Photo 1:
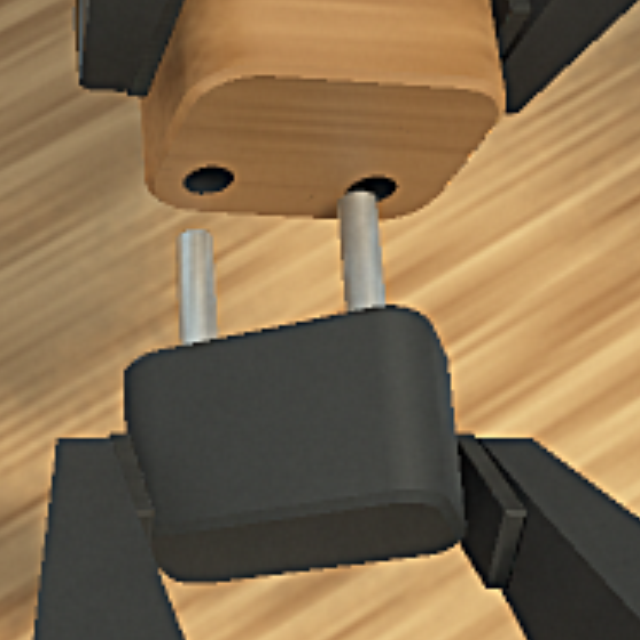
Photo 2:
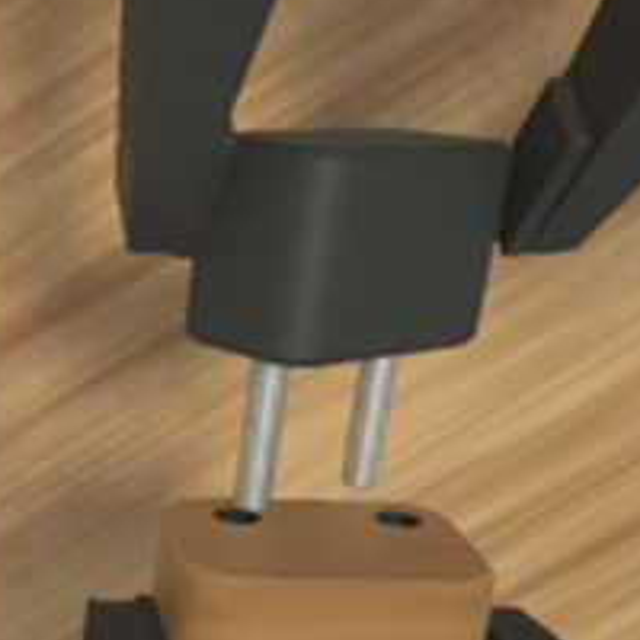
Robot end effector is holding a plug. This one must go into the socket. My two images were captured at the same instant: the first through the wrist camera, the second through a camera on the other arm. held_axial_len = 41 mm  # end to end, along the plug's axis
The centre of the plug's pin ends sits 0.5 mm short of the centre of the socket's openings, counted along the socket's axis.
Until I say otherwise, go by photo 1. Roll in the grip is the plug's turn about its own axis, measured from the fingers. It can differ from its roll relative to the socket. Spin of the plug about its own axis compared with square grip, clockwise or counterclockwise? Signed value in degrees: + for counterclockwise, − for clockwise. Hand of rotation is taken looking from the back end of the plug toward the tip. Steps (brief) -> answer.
Across its tip, its midline runs from (177, 239) to (375, 193)
Square in the fingers, that would run from (173, 215) to (372, 219)
So it's rolled about 29° counterclockwise
Answer: 29
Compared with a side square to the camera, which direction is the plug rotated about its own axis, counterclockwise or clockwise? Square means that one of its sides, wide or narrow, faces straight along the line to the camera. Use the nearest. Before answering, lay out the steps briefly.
Across its tip, its midline runs from (177, 239) to (375, 193)
Square to the camera, that would run from (172, 229) to (377, 205)
So it's rolled about 13° counterclockwise
Answer: counterclockwise
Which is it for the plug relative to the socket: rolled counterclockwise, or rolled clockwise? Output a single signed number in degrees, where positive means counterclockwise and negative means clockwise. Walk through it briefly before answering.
Across its tip, its midline runs from (177, 239) to (375, 193)
Matched to the socket, that would run from (176, 210) to (369, 224)
So it's rolled about 35° counterclockwise
Answer: 35
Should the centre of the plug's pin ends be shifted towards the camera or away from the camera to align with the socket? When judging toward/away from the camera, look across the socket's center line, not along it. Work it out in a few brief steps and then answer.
Photo 1: tip at (273, 217), socket at (290, 185)
Photo 2: tip at (305, 496), socket at (317, 517)
Let g be the gap along the axis, d the offset away from photo 1's camera, and s the offset to the right in photo 1
s ≈ -2.2 mm
In photo 1 it looks 3.4 mm out along the axis: 0.84 g + 0.53 d = 3.4
In photo 2 it looks -1.8 mm across the axis (right is positive): -0.64 d - 0.77 s = -1.8
Solving: g = 0.6 mm, d = 5.5 mm
Answer: towards
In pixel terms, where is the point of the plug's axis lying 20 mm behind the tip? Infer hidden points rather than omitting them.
(283, 371)
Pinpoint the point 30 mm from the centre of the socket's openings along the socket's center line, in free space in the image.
(315, 422)
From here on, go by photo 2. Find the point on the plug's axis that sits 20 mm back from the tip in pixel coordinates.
(331, 330)
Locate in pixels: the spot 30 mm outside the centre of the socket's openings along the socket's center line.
(357, 257)
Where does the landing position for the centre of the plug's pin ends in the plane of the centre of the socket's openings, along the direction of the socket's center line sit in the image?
(305, 500)
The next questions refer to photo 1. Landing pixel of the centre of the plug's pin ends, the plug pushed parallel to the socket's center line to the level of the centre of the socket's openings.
(272, 213)
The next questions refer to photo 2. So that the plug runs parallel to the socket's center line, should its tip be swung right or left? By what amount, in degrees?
right, 1°
